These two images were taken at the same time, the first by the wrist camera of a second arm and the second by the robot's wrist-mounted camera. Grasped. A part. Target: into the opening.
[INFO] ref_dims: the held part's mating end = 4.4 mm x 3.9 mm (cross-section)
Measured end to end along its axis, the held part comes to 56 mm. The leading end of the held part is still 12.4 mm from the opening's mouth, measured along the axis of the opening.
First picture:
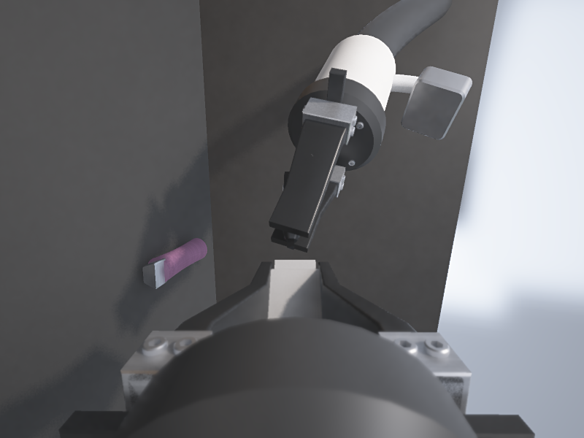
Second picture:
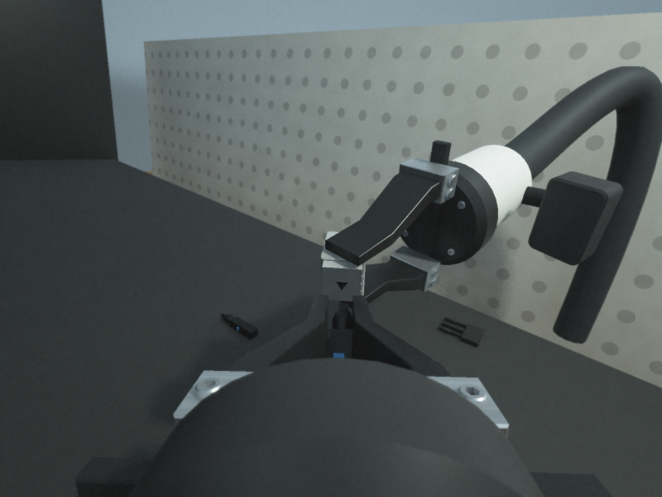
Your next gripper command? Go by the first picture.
Twist the part 2 degrees clockwise, as seen from its back end. Move the part 2 mm right and 2 mm away from the camera. Then guide it straight in.
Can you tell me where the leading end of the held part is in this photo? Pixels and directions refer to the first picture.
(291, 247)
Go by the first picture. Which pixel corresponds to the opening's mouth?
(295, 269)
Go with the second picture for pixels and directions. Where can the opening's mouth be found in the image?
(341, 285)
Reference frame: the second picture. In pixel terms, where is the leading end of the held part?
(344, 304)
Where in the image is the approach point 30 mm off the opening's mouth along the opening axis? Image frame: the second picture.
(335, 328)
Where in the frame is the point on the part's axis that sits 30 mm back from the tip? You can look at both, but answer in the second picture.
(339, 355)
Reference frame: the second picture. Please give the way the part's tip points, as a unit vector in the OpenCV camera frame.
[0.09, -0.52, 0.85]
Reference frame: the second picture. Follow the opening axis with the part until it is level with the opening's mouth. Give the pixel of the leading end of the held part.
(346, 288)
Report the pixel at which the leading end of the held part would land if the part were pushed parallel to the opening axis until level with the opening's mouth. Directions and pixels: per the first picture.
(291, 267)
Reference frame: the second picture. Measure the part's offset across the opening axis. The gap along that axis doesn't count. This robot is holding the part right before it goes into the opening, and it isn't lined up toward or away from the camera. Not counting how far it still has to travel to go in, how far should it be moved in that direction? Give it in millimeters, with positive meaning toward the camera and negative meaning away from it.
+2 mm
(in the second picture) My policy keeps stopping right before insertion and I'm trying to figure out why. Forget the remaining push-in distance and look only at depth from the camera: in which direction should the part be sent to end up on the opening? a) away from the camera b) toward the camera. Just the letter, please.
b
